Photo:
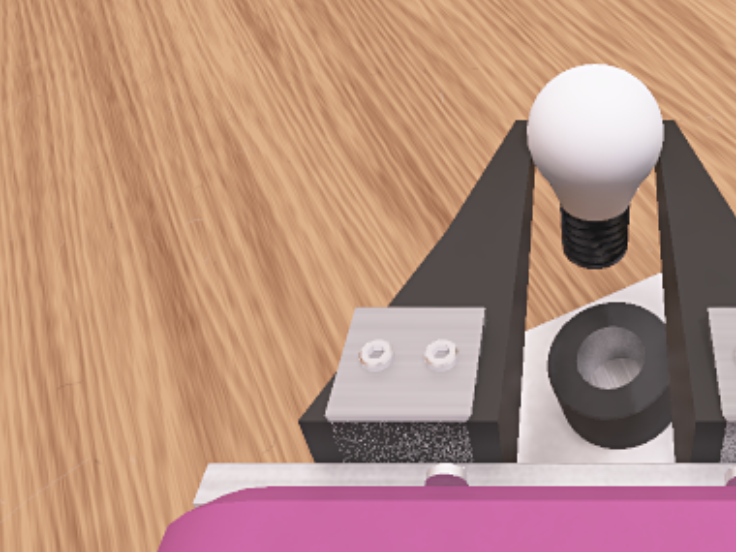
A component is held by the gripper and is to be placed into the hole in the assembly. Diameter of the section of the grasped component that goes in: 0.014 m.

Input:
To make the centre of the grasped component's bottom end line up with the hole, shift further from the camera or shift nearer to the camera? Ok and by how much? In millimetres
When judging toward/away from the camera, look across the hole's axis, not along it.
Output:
12.2 mm nearer

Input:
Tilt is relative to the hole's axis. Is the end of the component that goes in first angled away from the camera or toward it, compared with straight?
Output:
toward

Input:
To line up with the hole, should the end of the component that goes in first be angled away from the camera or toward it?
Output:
away
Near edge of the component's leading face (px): [603, 269]
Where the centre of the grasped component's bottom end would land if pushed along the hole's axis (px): [612, 305]
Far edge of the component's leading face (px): [587, 224]
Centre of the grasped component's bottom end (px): [594, 246]
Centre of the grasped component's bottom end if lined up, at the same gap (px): [591, 299]
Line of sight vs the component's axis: 44°

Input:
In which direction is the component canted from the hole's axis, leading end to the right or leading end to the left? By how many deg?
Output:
12° left

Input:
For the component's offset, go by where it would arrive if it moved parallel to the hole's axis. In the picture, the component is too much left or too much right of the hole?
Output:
Too much right
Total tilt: 13°
